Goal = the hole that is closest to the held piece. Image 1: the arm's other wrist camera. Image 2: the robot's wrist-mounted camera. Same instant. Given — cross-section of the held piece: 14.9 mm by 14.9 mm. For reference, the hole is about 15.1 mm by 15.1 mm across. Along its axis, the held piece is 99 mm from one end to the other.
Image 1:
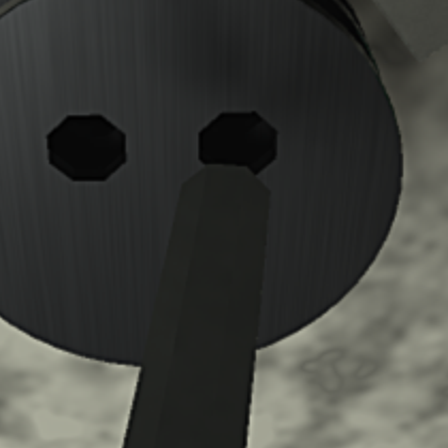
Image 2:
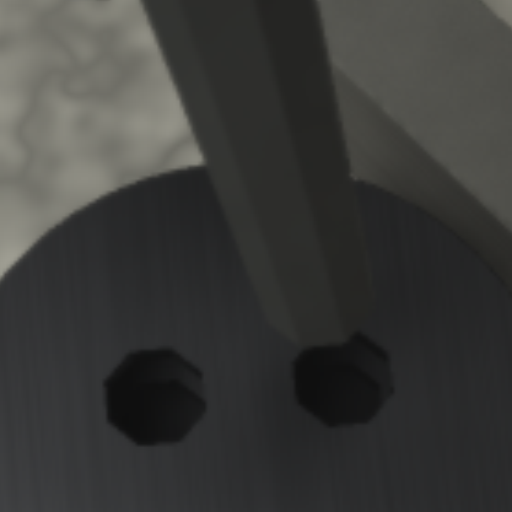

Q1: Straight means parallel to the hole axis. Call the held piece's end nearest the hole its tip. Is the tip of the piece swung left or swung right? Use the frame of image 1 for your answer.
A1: It's swung right.
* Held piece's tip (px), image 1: (225, 203)
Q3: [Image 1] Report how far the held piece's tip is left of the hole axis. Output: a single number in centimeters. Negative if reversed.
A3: 0.34
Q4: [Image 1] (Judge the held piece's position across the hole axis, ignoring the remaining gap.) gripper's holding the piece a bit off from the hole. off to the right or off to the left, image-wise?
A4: to the left
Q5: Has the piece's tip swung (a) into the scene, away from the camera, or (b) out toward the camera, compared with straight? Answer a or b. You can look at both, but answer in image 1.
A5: a
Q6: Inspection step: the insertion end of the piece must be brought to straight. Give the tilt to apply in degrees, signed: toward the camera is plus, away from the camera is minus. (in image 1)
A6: 4°
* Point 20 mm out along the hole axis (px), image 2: (349, 335)
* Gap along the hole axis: 2.52 cm
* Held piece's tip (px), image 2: (319, 295)
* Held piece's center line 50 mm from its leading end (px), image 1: (192, 408)
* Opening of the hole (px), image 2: (342, 377)
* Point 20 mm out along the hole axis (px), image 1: (245, 206)
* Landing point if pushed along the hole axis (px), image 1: (217, 125)
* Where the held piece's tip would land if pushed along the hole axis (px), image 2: (314, 352)
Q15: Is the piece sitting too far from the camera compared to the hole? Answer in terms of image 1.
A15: No
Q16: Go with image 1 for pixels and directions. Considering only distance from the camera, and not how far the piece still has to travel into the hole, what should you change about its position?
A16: Move it farther from the camera
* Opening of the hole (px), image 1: (238, 145)
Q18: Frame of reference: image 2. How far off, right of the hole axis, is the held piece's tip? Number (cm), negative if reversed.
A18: -0.48
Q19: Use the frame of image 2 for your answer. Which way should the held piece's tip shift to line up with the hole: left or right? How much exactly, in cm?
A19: Right, 0.48 cm
